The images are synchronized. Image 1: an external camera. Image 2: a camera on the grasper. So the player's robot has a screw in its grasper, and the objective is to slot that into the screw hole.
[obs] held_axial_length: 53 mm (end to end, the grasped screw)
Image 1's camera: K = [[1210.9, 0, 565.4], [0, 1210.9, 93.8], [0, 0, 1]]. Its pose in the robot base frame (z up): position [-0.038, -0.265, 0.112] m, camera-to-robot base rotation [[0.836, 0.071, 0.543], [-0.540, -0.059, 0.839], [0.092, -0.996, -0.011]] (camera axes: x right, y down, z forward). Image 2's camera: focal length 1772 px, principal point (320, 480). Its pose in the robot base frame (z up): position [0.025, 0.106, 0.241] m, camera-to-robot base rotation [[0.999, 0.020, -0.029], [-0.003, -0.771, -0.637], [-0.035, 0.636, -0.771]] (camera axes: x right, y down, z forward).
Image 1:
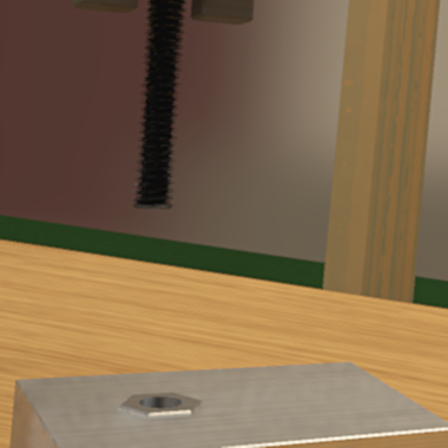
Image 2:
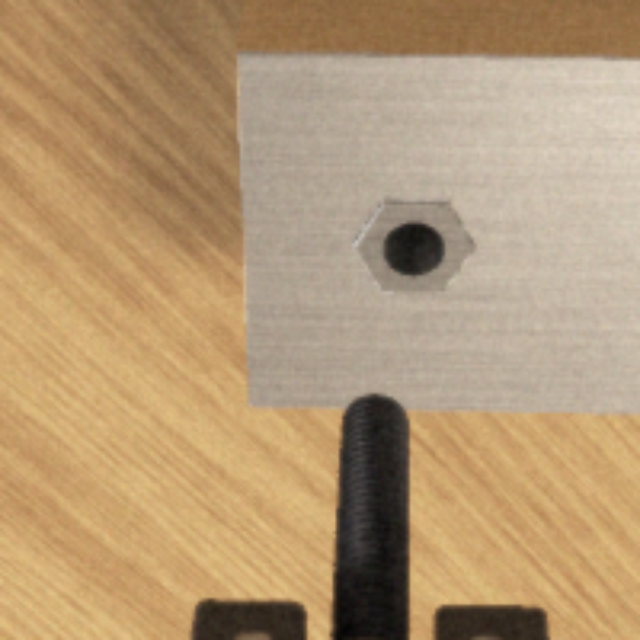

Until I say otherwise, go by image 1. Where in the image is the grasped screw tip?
(152, 208)
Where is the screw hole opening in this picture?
(160, 402)
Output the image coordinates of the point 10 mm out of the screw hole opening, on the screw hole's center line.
(165, 352)
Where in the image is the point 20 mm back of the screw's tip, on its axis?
(159, 107)
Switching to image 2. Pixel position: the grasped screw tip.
(375, 420)
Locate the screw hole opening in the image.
(413, 249)
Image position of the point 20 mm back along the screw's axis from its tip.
(372, 525)
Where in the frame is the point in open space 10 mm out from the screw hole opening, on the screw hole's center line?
(414, 291)
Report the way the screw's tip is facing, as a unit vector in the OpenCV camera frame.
[0.04, -0.59, 0.81]
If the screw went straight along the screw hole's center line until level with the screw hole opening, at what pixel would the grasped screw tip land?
(378, 240)
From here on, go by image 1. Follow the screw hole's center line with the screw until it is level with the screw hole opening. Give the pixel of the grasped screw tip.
(135, 402)
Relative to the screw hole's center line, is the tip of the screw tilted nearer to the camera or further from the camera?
nearer
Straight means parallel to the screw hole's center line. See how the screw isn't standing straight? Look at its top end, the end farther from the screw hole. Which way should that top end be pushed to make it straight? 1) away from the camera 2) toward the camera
2
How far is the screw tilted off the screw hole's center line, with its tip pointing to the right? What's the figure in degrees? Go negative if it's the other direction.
1
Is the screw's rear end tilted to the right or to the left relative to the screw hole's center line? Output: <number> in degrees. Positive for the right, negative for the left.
-1
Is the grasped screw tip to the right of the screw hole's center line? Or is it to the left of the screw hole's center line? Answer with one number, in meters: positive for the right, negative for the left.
-0.0049
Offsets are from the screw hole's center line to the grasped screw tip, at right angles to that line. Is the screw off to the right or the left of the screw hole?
It's off to the left.
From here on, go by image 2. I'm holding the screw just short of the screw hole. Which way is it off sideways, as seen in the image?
Left.
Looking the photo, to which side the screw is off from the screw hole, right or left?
Left
